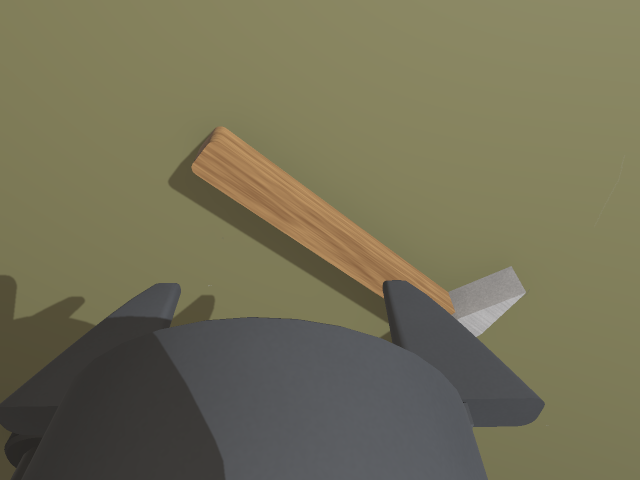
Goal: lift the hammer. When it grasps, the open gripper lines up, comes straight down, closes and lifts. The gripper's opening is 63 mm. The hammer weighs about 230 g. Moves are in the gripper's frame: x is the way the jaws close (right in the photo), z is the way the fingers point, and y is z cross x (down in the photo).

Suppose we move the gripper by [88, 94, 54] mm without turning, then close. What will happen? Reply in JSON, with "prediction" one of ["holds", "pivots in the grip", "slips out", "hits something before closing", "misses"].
{"prediction": "misses"}
